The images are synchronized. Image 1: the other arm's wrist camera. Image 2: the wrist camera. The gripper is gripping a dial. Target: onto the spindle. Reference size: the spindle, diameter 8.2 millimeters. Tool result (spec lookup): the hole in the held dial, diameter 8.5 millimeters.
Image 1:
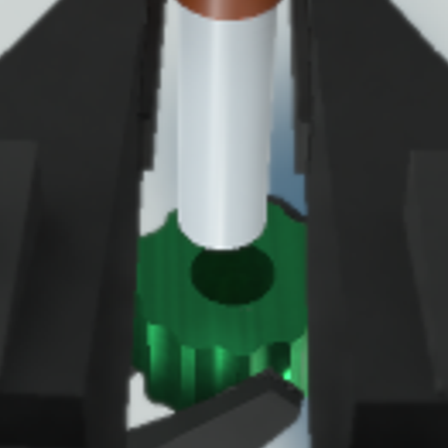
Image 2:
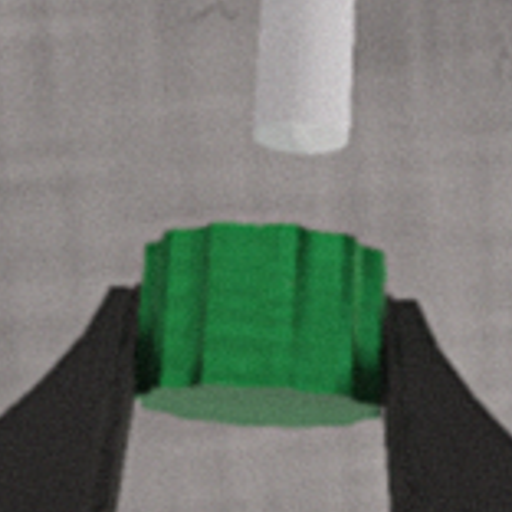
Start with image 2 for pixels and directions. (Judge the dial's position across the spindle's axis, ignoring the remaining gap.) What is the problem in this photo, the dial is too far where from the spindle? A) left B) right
A
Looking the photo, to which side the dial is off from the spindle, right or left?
Left
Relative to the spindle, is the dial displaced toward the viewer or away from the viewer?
Away from the viewer
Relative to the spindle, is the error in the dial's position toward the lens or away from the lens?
Away from the lens
